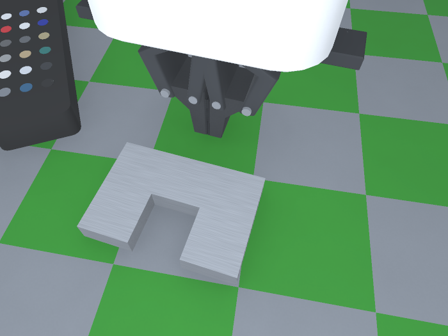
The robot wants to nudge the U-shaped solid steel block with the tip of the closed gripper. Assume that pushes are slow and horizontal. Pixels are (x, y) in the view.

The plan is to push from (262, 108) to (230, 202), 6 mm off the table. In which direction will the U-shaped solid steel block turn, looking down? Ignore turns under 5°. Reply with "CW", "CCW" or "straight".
CW
